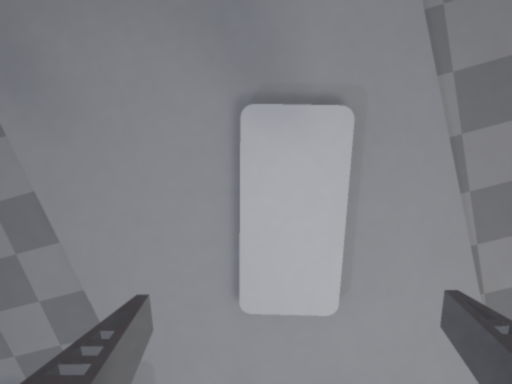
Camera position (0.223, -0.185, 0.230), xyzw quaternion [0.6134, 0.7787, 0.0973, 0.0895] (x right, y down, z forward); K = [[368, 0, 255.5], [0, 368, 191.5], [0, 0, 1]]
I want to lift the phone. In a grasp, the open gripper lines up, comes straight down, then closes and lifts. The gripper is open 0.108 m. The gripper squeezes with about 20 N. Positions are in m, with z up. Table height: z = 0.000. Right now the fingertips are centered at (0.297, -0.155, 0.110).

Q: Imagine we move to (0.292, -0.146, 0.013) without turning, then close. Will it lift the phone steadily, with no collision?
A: No
